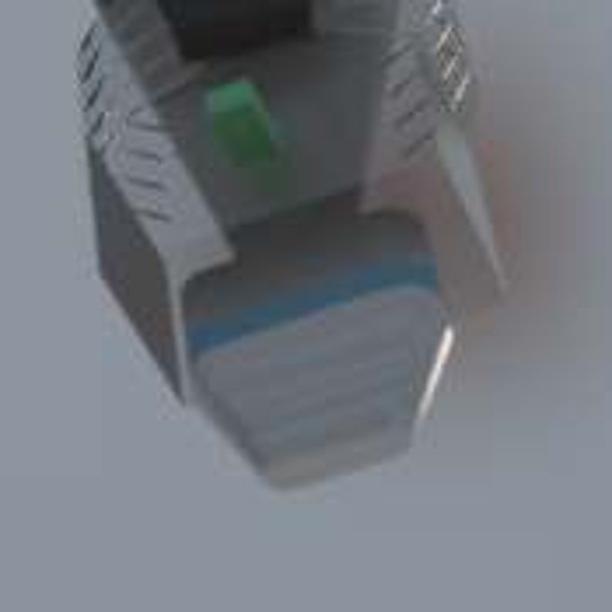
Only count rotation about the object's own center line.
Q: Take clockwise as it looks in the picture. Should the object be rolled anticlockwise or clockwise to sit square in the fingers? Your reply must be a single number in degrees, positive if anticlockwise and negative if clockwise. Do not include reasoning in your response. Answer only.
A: -10.7
